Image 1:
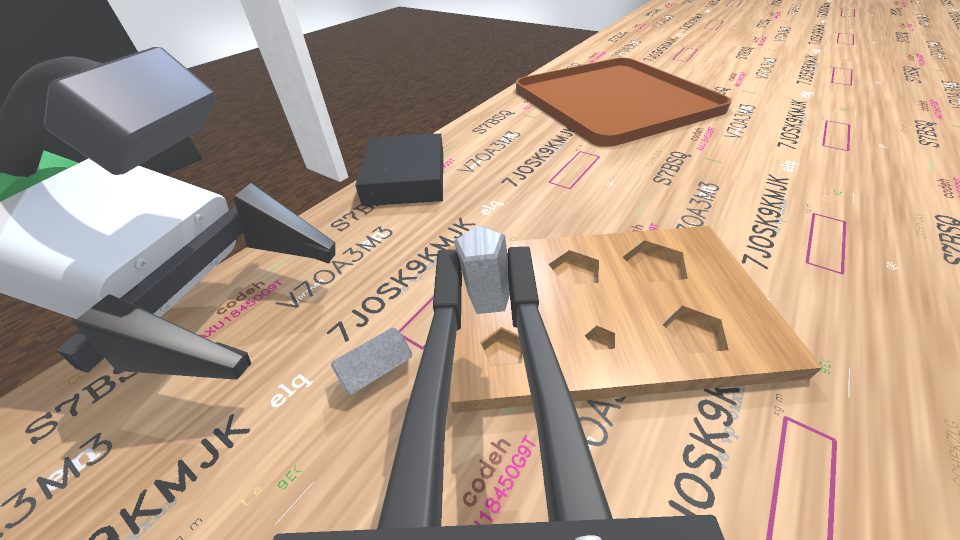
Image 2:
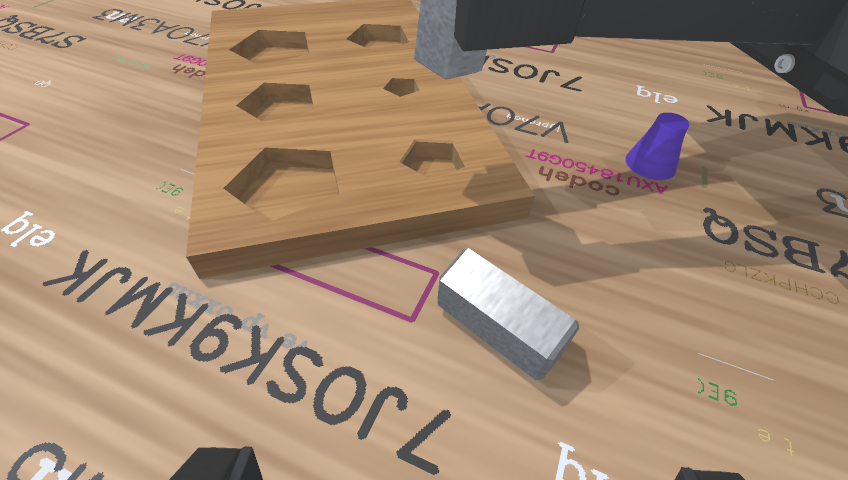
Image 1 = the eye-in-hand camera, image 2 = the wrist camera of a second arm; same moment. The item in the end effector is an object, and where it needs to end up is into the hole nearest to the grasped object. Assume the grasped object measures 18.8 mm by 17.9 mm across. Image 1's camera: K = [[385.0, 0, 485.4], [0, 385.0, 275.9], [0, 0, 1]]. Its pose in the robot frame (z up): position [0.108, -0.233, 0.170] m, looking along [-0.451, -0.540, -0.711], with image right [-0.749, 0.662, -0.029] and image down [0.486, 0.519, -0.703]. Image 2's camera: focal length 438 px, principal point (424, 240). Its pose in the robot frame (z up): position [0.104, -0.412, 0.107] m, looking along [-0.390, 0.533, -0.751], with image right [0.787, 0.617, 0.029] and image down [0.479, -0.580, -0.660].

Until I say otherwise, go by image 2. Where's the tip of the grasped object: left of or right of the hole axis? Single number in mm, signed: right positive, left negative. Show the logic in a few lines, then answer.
Tip at (448, 62), hole at (433, 157)
Gap along the axis ≈ 37.3 mm
Pushed straight in, it lands at (440, 167)
Its miss has a component of 7.3 px right
Scale that way ≈ 2.88 px/mm
Offset = 7.3 / 2.88 = 2.5 mm
Answer: 2.5
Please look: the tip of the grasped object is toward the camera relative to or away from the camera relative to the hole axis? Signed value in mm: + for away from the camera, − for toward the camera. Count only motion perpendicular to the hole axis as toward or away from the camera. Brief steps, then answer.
Image 2: tip at (448, 62), hole at (433, 157)
Image 1: tip at (490, 298), hole at (504, 346)
Let g be the gap along the axis, d the offset away from image 2's camera, and s the offset to the right in image 2
s ≈ 2.6 mm
In image 2 it looks 26.0 mm out along the axis: 0.79 g + 0.61 d - 0.01 s = 26.0
In image 1 it looks -5.9 mm across the axis (right is positive): 0.98 d - 0.2 s = -5.9
Solving: g = 37.2 mm, d = -5.5 mm
Answer: -5.5
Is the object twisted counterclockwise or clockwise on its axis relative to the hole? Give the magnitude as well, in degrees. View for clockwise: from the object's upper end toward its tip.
3° clockwise
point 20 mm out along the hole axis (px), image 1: (504, 321)
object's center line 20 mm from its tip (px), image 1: (484, 267)
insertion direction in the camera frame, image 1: [0.03, 0.70, 0.71]
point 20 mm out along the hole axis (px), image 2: (436, 106)
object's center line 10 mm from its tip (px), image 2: (454, 27)
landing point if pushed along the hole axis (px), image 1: (491, 349)
